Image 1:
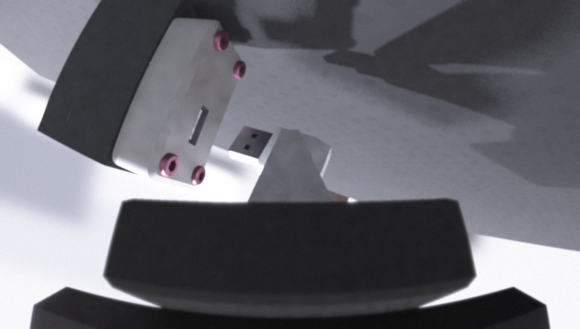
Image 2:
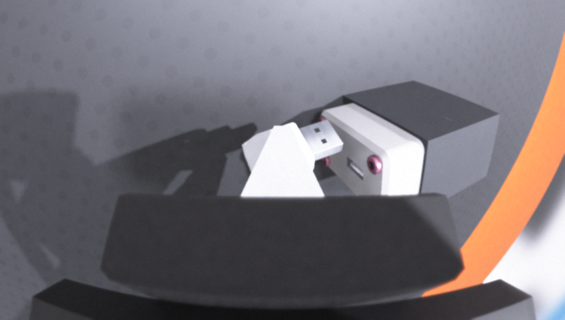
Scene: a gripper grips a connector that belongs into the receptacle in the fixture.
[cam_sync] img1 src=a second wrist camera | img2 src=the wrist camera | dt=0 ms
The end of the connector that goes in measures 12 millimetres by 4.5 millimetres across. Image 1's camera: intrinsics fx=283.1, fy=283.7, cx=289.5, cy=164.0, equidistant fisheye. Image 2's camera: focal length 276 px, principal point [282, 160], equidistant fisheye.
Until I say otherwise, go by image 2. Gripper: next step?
Tilt the connector's back end 2 degrees toward the top of the picture, pivoting on its tip. Twist it 26 degrees counterclockwise, as seen from its back end. Move the connector 13.9 mm toward the bottom of the picture and 7.4 mm to the far side. Then push it straight in.
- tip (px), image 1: [237, 141]
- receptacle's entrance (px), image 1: [198, 125]
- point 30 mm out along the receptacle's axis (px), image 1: [290, 151]
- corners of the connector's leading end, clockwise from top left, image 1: [244, 125], [246, 133], [230, 158], [227, 150]
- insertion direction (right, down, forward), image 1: [-0.94, -0.28, 0.20]
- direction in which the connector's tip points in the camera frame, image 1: [-0.93, -0.28, 0.24]
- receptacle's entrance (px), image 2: [354, 168]
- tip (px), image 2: [334, 134]
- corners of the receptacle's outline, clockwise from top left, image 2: [346, 156], [363, 170], [363, 180], [347, 166]
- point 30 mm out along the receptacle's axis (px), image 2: [281, 192]
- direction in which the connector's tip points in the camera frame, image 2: [0.93, -0.32, 0.19]
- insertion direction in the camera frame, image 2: [0.94, -0.28, 0.20]
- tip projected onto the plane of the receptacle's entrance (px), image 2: [352, 129]
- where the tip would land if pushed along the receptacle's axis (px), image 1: [219, 136]

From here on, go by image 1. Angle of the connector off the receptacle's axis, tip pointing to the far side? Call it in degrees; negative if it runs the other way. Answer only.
3

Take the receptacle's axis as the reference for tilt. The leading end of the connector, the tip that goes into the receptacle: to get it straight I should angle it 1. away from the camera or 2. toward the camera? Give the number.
2
